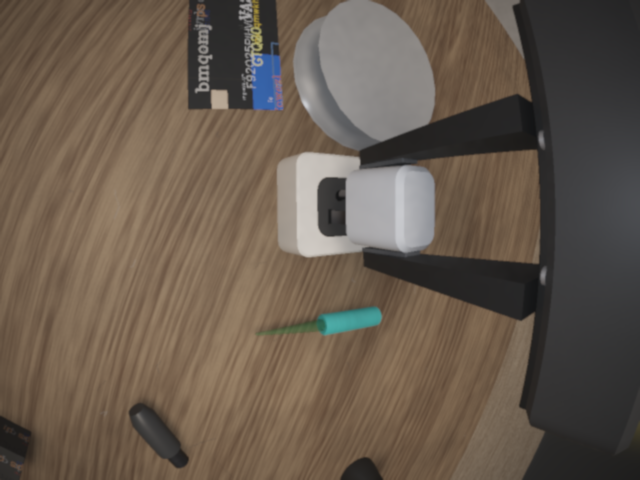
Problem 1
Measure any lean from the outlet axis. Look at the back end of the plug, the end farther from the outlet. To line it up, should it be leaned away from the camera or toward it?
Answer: Toward it
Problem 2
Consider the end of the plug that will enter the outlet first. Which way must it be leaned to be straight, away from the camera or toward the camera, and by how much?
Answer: Away from the camera, 1.5°
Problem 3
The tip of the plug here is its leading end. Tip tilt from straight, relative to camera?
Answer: 1.5° toward the camera.
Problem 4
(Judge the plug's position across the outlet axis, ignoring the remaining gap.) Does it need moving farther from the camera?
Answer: Yes.
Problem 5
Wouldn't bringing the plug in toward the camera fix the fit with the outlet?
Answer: No
